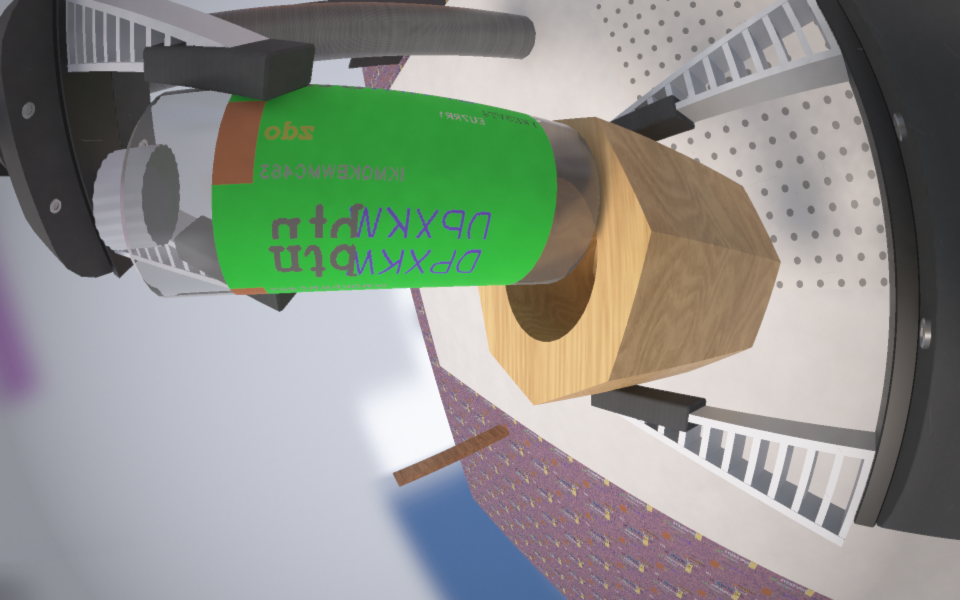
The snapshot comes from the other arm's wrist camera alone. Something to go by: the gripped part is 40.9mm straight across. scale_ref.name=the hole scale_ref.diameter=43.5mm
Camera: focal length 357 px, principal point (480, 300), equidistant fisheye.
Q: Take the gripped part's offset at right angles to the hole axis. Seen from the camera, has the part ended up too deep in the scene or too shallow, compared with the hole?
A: Too shallow
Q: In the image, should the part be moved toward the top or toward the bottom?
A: Bottom
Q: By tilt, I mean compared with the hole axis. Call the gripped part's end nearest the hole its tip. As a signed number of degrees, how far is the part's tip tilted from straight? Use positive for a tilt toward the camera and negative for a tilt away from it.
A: -3°
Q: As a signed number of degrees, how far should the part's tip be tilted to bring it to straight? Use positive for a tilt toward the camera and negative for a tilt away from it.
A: +3°
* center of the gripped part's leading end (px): (548, 203)
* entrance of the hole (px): (541, 258)
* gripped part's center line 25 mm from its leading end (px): (456, 193)
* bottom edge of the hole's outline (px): (532, 337)
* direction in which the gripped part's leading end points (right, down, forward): [0.90, -0.04, 0.43]
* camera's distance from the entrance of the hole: 9.4 cm
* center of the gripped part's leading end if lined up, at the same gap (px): (538, 258)
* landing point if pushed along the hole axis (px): (552, 203)
